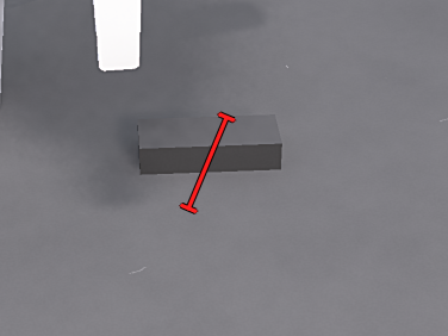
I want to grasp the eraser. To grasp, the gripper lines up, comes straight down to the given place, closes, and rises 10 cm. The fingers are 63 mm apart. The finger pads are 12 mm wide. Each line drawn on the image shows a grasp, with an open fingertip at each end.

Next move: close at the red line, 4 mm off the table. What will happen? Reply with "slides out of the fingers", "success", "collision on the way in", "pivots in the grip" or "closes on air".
success
